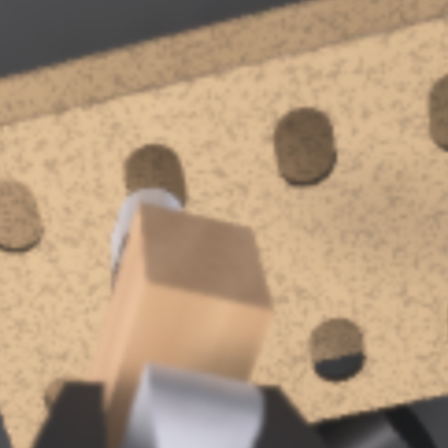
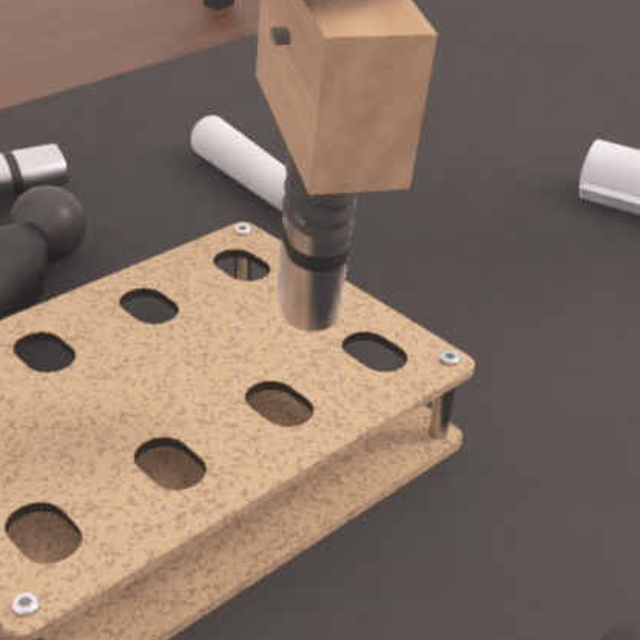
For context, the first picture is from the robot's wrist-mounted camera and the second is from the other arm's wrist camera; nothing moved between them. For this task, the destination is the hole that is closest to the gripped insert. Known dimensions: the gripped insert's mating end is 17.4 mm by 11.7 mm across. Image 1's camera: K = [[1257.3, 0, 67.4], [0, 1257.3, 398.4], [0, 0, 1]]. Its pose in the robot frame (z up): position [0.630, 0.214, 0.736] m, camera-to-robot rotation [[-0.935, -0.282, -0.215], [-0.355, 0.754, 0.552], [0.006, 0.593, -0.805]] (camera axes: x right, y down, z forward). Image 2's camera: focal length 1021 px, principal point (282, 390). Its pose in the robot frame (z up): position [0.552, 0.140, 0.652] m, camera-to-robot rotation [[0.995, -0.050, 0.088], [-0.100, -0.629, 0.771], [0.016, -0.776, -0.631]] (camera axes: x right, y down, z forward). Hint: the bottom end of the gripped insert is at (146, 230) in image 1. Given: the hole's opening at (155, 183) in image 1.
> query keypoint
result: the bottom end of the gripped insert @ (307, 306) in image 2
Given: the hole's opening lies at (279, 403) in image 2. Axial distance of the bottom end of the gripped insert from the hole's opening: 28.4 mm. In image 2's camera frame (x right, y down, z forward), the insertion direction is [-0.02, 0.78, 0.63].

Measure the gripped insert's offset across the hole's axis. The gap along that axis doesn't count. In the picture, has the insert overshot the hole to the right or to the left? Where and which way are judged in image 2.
It has overshot to the right.
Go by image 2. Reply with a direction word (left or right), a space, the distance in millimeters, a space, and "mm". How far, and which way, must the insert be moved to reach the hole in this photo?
left 5.5 mm
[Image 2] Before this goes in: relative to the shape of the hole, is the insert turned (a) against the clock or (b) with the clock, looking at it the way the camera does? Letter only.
b
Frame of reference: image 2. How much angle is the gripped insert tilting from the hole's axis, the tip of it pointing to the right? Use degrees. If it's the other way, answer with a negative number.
-3
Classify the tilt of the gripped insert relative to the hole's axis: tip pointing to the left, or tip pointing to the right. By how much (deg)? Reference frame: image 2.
left, 3°
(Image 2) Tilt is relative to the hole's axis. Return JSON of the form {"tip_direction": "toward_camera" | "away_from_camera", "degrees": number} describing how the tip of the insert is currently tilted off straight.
{"tip_direction": "away_from_camera", "degrees": 4}
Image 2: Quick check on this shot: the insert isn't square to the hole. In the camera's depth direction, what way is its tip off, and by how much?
Away from the camera, 4°
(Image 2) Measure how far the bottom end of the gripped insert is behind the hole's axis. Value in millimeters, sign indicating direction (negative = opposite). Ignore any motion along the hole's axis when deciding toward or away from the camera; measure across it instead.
-2.5
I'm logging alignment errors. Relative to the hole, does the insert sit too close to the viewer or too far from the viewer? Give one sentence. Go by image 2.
It sits too close to the viewer.
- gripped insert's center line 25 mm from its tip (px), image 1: (152, 292)
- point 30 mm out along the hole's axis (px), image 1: (165, 257)
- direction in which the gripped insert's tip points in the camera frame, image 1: [0.01, -0.52, 0.85]
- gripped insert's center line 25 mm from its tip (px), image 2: (318, 202)
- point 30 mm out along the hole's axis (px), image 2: (281, 292)
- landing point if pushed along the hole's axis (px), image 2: (303, 411)
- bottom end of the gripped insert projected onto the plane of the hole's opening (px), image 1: (138, 162)
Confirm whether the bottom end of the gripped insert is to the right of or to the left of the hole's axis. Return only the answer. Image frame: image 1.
left
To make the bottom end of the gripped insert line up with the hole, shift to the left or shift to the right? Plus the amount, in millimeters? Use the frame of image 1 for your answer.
right, 2.9 mm
